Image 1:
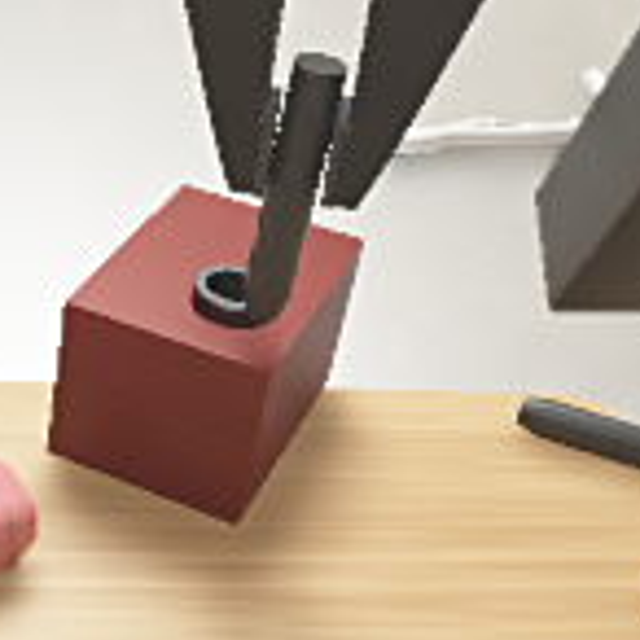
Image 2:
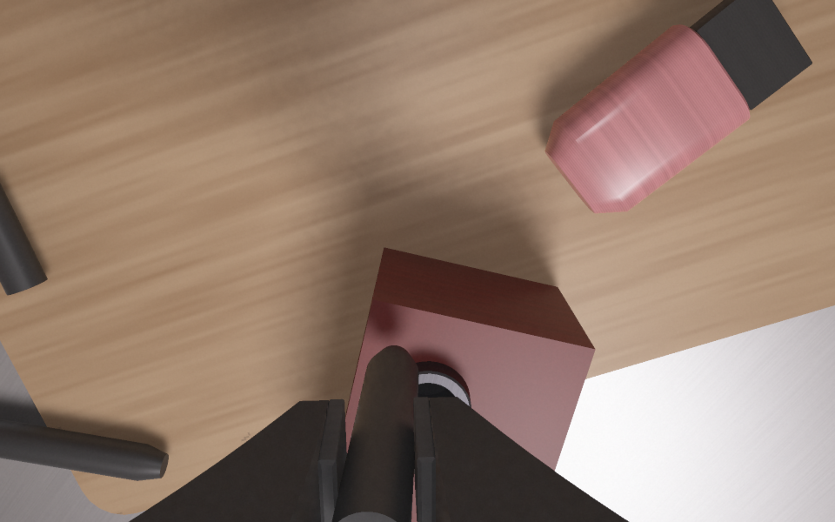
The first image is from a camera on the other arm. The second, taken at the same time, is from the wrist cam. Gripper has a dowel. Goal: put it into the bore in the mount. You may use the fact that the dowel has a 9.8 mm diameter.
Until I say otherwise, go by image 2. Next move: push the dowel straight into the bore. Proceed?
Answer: Not yet. Move the dowel 7.0 mm right and 11.7 mm away from the camera. Then push it straight in.
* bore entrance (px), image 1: (235, 286)
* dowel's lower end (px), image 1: (261, 314)
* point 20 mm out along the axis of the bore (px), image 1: (252, 200)
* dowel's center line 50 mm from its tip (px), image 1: (317, 79)
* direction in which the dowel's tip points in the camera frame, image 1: [-0.12, 0.79, 0.60]
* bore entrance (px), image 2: (428, 411)
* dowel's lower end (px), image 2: (394, 360)
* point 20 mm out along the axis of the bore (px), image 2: (429, 468)
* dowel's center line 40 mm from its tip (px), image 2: (377, 483)
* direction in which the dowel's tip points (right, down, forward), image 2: [0.02, -0.28, 0.96]
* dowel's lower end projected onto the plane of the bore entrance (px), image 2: (394, 356)
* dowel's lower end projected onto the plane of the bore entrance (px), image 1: (259, 321)
